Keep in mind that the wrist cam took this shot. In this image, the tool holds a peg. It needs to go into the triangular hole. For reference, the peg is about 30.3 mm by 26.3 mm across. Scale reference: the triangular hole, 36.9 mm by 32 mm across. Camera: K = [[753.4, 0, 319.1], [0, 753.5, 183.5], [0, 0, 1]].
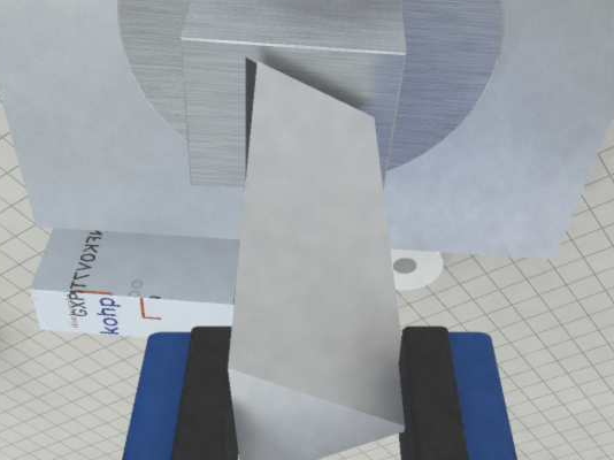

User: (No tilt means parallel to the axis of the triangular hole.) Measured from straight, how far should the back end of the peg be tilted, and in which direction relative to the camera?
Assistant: 3.1°, away from the camera
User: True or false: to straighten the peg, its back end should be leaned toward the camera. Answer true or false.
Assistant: false
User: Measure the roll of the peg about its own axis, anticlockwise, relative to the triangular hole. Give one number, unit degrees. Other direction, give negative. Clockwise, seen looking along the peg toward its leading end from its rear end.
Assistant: 3.7
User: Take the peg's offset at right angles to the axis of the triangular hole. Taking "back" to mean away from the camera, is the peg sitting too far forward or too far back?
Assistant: too far forward
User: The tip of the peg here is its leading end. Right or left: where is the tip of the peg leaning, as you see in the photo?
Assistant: left
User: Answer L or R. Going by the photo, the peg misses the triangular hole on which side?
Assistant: R
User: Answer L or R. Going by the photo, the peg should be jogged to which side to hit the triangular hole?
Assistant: L
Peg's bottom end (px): (298, 118)
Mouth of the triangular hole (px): (289, 125)
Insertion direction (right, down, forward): [0.03, -0.68, 0.74]
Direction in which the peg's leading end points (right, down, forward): [-0.01, -0.64, 0.77]
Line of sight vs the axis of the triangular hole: 38.2°
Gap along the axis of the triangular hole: 3.6 mm
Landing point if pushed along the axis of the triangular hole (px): (299, 108)
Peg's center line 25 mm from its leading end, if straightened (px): (293, 191)
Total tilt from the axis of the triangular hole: 3.7°
